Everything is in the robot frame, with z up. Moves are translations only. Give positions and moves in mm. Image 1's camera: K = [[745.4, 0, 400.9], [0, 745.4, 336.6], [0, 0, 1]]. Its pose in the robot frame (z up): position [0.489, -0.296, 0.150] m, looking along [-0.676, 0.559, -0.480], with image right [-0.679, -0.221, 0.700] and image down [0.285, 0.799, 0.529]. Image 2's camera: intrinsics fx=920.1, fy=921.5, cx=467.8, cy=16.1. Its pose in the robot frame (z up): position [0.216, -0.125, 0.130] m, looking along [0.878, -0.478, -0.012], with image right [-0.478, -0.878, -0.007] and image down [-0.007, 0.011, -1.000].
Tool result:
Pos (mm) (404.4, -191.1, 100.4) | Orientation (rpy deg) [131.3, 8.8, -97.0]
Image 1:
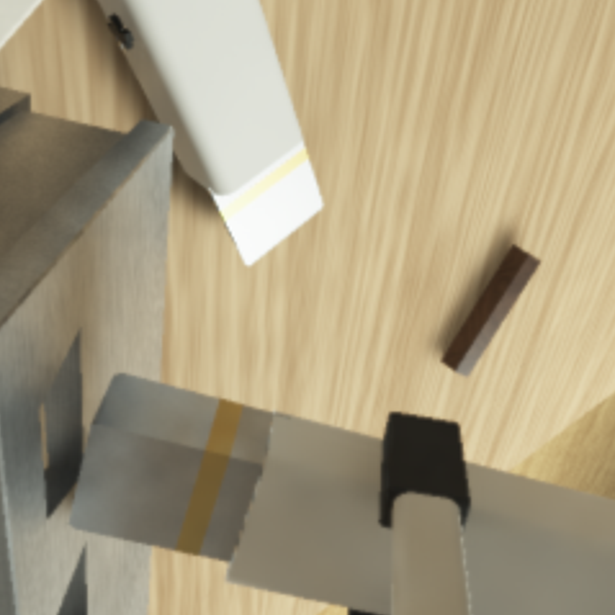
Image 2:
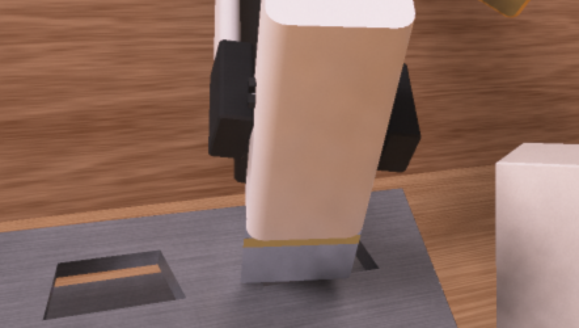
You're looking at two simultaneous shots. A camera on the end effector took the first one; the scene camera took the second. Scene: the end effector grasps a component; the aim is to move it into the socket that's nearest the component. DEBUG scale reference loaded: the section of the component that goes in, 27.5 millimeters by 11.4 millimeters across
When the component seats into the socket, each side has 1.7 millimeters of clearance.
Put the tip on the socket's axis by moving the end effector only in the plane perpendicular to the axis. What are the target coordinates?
(406.8, -198.3, 102.5)
